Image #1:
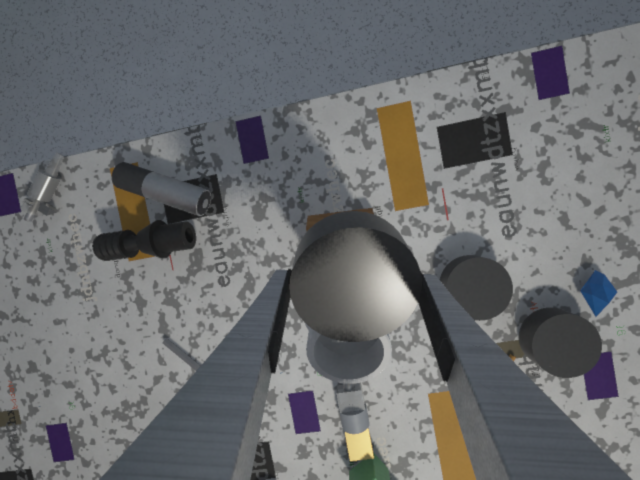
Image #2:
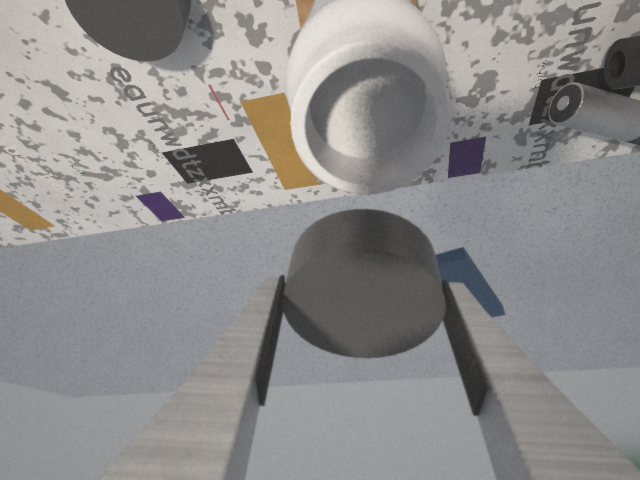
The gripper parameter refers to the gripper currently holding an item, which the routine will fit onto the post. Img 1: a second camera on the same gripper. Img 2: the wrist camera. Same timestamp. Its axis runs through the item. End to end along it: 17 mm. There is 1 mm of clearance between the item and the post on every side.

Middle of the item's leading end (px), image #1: (351, 265)
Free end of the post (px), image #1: (348, 353)
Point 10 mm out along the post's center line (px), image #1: (349, 370)
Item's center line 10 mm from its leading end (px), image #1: (353, 278)
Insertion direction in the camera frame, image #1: [0.05, -0.38, 0.92]
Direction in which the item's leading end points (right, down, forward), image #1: [0.02, -0.38, 0.92]
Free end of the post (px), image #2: (369, 128)
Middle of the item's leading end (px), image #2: (362, 267)
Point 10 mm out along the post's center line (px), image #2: (371, 146)
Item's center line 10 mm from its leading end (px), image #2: (362, 291)
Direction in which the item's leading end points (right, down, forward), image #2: [0.09, -0.63, 0.77]
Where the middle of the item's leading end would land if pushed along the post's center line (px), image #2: (362, 264)
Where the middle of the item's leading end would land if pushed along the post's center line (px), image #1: (351, 264)
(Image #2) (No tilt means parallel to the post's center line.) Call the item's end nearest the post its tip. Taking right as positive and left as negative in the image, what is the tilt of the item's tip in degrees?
2°
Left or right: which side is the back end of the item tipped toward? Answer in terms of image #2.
Left
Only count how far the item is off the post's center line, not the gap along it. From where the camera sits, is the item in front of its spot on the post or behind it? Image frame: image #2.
behind
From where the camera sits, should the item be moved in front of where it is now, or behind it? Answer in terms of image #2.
in front
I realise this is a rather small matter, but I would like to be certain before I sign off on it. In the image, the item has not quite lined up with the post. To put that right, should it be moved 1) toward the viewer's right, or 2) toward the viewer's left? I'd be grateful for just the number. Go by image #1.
2
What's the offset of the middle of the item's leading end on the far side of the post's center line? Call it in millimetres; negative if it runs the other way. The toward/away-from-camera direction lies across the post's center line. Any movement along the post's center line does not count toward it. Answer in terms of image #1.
-43.7
